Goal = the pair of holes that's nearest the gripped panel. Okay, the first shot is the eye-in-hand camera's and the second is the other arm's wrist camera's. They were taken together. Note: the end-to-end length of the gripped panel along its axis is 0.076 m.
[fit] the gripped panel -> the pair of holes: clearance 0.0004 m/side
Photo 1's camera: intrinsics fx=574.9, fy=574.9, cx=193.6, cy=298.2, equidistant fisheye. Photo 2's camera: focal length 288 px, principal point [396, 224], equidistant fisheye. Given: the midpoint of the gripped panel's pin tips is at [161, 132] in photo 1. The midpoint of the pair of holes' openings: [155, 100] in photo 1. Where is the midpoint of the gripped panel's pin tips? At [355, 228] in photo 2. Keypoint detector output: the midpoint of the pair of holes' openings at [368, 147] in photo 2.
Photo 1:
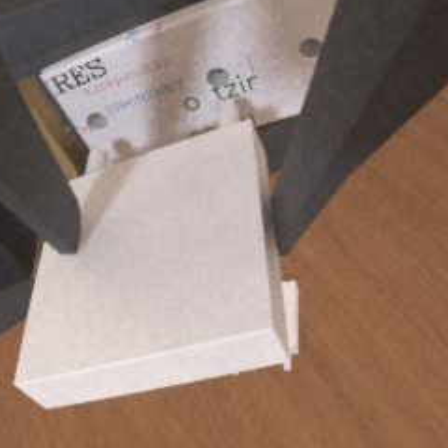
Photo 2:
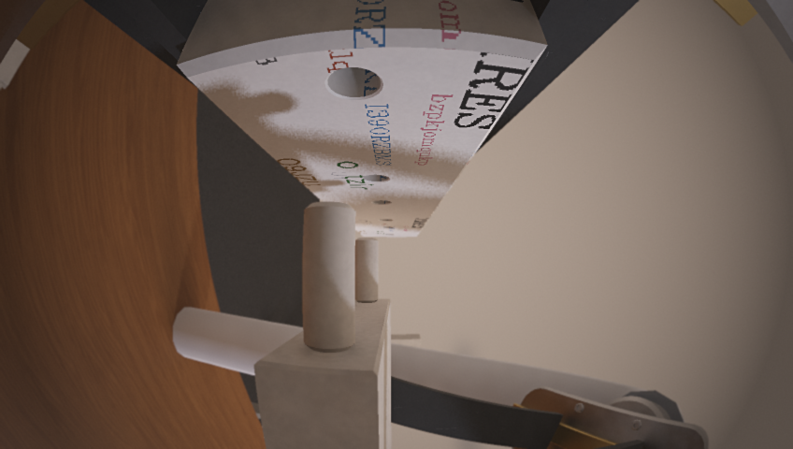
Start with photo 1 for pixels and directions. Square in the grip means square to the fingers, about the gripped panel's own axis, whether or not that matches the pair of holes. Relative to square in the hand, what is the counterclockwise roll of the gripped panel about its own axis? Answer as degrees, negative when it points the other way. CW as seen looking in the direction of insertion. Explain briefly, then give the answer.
Across its tip, its midline runs from [91, 157] to [237, 106]
Square in the fingers, that would run from [81, 133] to [242, 132]
So it's rolled about 23° counterclockwise
=> +23
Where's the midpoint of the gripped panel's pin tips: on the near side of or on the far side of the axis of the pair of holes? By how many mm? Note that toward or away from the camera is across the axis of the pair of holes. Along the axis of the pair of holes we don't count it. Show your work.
Photo 1: tip at [161, 132], pair of holes at [155, 100]
Photo 2: tip at [355, 228], pair of holes at [368, 147]
Let g be the gap along the axis, d the offset away from photo 1's camera, and s the offset to the right in photo 1
s ≈ 2.4 mm
In photo 1 it looks 8.7 mm out along the axis: 0.54 g + 0.84 d - 0.01 s = 8.7
In photo 2 it looks 14.0 mm out along the axis: 0.92 g - 0.16 d + 0.36 s = 14.0
Solving: g = 14.5 mm, d = 1.1 mm
=> far side, 1.1 mm
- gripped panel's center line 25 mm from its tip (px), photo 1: [156, 192]
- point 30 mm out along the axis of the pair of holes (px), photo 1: [149, 163]
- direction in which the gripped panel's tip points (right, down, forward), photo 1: [0.01, -0.79, 0.61]
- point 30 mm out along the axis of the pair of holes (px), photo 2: [366, 319]
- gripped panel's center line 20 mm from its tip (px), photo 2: [355, 341]
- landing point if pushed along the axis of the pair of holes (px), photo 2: [357, 151]
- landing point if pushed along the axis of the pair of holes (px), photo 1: [163, 103]
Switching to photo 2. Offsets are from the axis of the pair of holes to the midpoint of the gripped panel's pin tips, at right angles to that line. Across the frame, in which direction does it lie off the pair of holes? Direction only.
left
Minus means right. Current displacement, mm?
2.0 mm
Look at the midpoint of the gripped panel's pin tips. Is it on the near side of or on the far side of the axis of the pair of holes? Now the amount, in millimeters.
far side, 1.8 mm
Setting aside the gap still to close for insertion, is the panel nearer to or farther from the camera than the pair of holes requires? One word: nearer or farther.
farther
